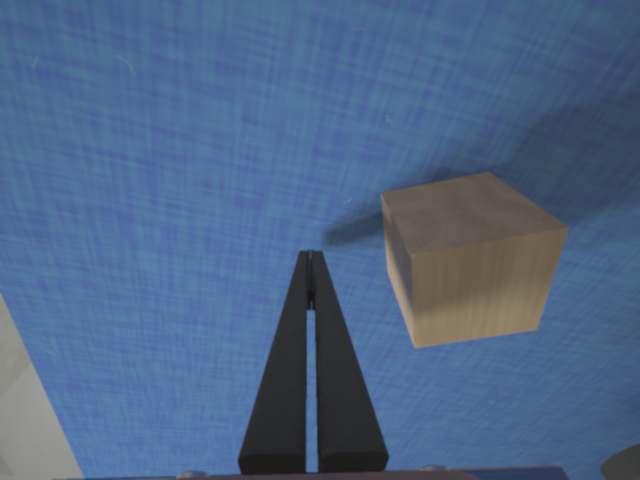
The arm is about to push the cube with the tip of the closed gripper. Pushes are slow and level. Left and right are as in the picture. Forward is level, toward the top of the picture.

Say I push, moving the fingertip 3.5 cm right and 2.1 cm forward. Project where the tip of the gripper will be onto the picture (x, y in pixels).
(405, 211)

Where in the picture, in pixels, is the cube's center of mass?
(453, 256)

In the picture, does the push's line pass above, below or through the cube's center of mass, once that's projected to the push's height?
Above it

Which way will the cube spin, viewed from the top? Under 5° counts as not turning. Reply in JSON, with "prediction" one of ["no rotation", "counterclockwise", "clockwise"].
{"prediction": "clockwise"}
